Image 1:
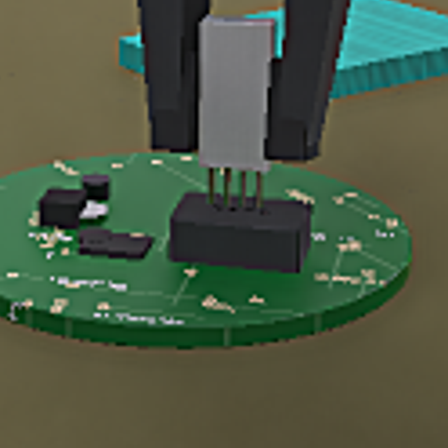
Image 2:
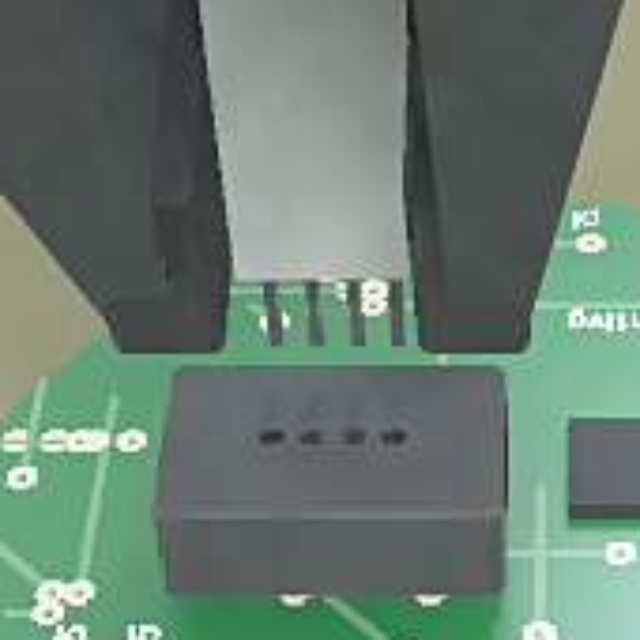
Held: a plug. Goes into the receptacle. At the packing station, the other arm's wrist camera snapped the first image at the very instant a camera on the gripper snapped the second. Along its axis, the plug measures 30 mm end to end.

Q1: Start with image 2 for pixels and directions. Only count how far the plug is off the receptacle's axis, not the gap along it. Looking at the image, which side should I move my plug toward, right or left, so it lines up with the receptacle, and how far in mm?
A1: Left, 0.9 mm
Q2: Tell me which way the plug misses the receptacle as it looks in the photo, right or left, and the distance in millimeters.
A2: Right, 0.9 millimeters
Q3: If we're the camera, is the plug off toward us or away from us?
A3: away from us
